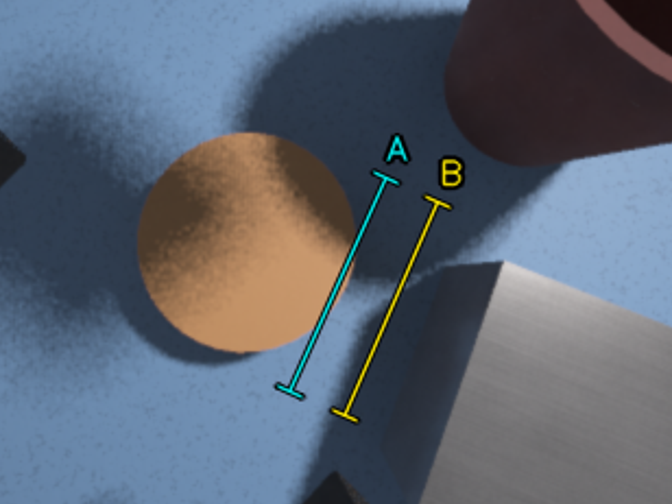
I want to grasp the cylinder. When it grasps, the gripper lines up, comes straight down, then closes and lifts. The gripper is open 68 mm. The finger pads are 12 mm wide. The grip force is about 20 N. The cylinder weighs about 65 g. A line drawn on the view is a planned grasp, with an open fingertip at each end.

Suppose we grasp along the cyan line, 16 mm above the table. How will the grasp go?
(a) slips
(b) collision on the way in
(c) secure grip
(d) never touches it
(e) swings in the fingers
a
